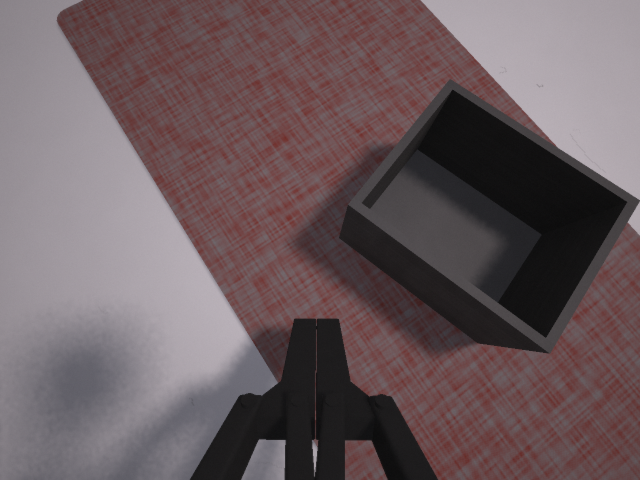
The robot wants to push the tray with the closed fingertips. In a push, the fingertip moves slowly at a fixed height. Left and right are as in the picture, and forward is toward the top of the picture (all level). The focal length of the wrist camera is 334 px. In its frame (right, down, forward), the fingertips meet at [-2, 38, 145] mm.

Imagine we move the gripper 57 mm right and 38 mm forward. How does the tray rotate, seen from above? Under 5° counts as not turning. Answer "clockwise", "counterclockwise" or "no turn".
no turn

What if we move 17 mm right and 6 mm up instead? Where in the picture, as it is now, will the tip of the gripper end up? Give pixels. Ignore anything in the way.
[356, 327]

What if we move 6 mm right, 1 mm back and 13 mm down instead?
[329, 329]
